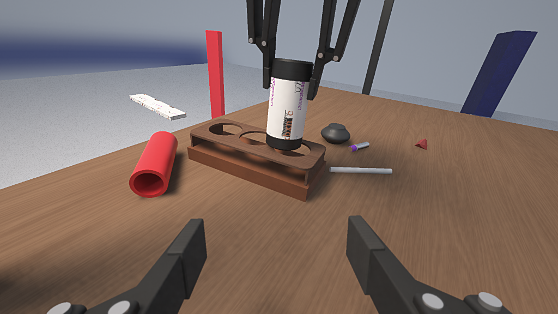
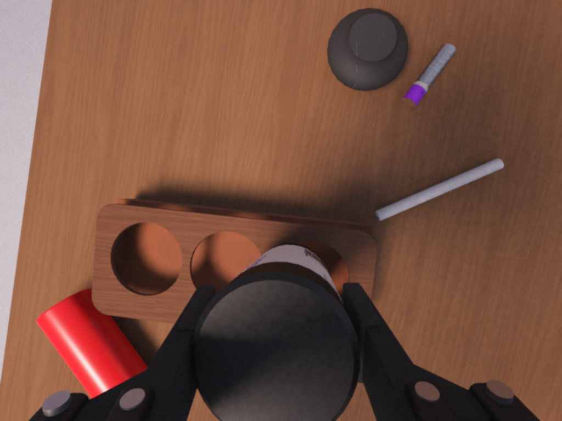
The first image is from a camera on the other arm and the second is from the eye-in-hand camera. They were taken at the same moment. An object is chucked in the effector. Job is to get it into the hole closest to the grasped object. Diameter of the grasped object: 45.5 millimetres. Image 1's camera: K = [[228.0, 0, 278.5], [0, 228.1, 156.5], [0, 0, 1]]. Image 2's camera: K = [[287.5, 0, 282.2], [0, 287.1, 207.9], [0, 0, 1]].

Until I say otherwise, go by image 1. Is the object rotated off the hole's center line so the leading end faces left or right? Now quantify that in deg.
1 degree left

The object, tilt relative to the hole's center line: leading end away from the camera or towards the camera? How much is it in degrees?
5 degrees towards

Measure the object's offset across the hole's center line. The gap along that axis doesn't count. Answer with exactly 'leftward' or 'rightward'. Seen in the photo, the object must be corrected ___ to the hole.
rightward

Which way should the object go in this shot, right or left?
It should go right.

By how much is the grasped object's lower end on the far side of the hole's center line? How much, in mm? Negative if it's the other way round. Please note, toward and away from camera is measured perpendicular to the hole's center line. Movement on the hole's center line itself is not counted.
3.0

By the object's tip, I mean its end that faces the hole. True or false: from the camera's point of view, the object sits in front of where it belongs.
False
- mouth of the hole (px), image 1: [292, 147]
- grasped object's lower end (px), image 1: [283, 144]
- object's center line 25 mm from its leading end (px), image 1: [285, 125]
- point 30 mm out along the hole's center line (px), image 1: [294, 125]
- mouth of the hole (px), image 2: [310, 279]
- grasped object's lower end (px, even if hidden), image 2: [290, 280]
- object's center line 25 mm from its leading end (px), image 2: [288, 290]
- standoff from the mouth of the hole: 2.1 mm
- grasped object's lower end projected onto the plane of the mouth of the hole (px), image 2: [290, 279]
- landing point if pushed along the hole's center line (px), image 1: [283, 145]

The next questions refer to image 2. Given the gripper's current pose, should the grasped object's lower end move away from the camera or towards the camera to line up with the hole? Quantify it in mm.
0.8 mm towards
